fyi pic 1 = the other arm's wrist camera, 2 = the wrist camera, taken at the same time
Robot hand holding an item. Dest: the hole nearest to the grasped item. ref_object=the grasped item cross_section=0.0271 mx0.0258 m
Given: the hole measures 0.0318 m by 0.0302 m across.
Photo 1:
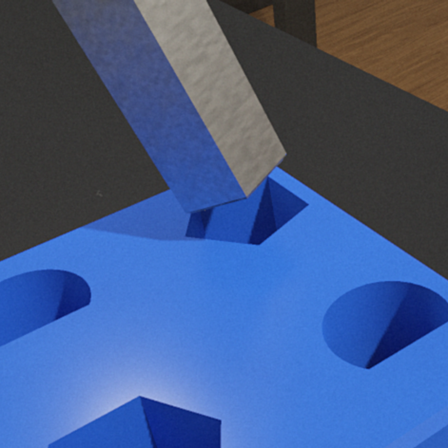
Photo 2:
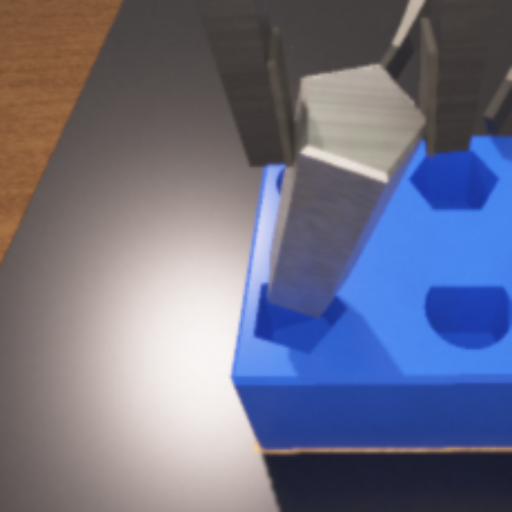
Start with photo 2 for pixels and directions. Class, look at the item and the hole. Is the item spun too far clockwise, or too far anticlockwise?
anticlockwise
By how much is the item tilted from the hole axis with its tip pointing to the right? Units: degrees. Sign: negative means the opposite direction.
-9
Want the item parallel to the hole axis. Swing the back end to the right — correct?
no
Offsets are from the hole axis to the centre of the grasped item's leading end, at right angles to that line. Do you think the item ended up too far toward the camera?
No
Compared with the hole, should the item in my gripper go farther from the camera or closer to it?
It should go closer to the camera.
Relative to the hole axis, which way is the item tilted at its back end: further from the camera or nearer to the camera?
nearer
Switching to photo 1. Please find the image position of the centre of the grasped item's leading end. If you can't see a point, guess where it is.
(234, 181)
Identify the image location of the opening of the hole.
(243, 209)
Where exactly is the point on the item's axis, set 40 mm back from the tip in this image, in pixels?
(146, 28)
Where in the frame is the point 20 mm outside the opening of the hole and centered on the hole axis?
(230, 139)
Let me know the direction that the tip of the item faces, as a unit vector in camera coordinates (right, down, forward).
[0.42, 0.77, 0.48]
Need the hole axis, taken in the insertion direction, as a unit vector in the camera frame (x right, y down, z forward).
[0.11, 0.81, 0.58]
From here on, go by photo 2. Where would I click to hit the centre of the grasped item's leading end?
(304, 278)
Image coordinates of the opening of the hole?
(297, 309)
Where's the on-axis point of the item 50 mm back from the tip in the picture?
(326, 215)
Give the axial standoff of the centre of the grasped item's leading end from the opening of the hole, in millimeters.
11.9 mm
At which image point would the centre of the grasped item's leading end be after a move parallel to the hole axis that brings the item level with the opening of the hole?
(307, 297)
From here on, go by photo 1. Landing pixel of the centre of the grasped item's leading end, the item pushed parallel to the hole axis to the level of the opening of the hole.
(242, 222)
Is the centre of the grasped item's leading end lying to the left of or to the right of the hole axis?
left
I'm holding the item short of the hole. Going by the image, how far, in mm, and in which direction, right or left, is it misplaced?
0.9 mm, left
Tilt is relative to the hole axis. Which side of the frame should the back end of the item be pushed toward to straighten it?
Right
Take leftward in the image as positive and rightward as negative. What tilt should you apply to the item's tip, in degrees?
18°
